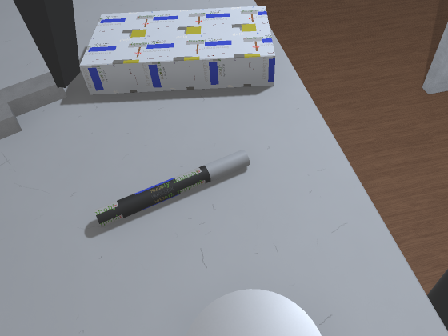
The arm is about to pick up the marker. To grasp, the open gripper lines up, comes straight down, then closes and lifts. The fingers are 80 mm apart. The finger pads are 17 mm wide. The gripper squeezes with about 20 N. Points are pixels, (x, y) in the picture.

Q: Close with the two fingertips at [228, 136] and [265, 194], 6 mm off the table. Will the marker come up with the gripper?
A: Yes
